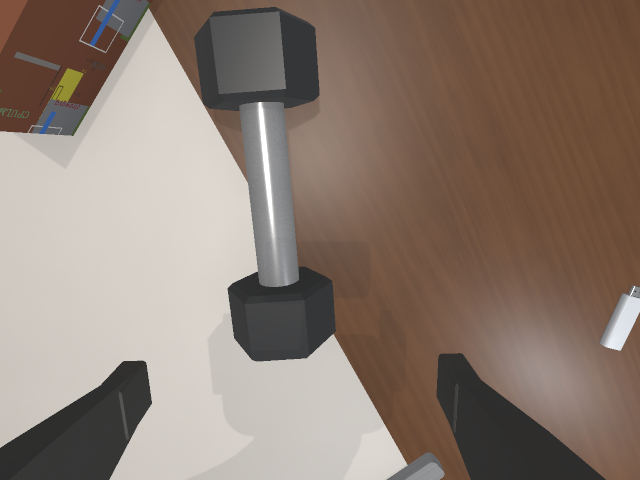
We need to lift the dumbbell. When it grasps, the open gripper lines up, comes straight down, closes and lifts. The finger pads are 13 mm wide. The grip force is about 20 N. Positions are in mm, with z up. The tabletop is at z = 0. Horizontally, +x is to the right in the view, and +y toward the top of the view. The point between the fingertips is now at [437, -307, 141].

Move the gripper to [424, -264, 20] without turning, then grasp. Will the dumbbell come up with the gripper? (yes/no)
yes

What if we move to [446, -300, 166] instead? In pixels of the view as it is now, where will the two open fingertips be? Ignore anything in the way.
[138, 419] and [506, 411]

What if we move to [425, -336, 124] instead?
[142, 426] and [383, 421]

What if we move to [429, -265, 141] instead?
[105, 252] and [417, 244]

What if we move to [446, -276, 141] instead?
[168, 288] and [473, 281]

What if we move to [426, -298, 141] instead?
[110, 358] and [402, 351]

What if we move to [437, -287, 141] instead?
[143, 324] and [441, 317]

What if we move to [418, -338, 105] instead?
[148, 398] and [360, 393]
